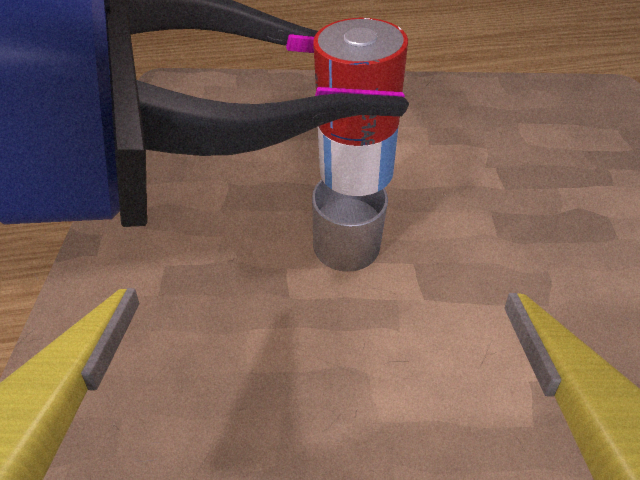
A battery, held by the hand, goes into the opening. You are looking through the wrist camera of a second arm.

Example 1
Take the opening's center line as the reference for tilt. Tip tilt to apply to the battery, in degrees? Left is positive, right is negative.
+2°
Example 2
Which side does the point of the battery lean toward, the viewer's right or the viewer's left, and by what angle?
The viewer's right, 2°
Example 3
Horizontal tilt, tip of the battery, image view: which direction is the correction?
Left
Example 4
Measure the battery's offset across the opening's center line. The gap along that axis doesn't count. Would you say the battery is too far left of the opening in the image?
No
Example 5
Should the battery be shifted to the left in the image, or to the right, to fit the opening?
It should be shifted to the left.
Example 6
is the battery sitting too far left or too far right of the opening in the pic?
too far right
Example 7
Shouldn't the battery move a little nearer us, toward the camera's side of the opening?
No
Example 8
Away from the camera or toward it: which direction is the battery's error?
Toward the camera.
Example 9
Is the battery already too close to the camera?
Yes
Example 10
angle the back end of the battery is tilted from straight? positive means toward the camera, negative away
-2°
